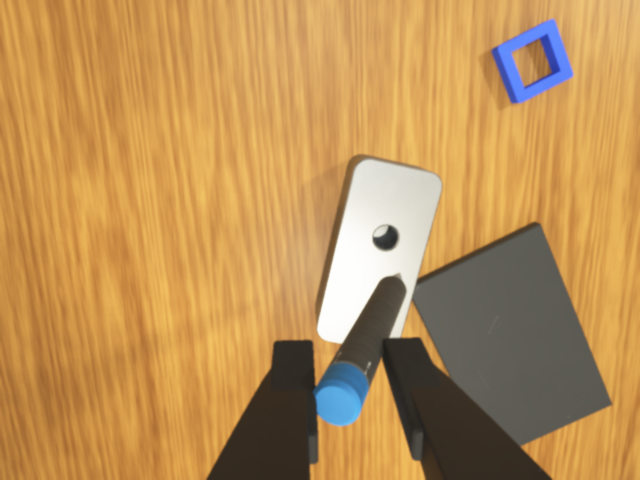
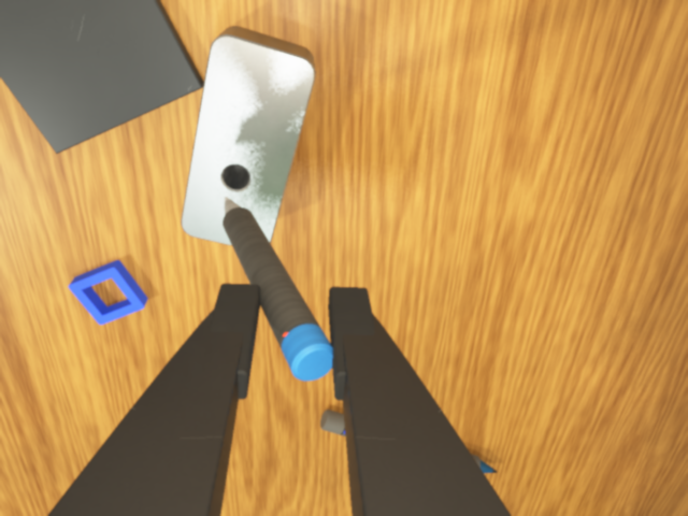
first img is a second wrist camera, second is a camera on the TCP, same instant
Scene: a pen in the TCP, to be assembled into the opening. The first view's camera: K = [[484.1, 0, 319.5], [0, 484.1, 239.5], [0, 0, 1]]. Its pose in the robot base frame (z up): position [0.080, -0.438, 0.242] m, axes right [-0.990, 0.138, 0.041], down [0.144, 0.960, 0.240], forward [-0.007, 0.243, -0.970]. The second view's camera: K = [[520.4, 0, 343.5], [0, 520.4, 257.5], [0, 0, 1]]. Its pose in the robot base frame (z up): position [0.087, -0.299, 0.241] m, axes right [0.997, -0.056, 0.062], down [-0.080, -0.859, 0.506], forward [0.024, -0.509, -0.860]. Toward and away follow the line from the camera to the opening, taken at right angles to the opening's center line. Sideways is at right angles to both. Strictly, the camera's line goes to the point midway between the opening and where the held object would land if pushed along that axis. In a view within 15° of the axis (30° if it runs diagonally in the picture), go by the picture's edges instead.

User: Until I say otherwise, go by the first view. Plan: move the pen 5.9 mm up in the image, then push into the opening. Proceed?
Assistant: No. Tilt the pen's back end 20 degrees right, pivoting on its leading end. Then make that move, and guide it straight in.
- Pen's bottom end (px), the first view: (399, 273)
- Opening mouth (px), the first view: (386, 238)
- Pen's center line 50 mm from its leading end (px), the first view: (375, 322)
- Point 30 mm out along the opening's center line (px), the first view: (399, 256)
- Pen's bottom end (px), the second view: (225, 197)
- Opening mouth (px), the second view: (235, 178)
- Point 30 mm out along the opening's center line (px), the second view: (226, 207)
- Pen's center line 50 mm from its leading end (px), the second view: (262, 265)
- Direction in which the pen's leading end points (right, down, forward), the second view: [-0.39, -0.49, 0.78]
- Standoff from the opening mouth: 34.1 mm
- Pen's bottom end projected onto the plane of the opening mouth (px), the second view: (236, 165)
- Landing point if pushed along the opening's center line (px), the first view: (384, 250)
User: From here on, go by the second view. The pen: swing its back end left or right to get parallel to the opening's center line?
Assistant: Left
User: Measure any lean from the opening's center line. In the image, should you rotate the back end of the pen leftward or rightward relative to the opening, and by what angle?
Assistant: Leftward, 19°
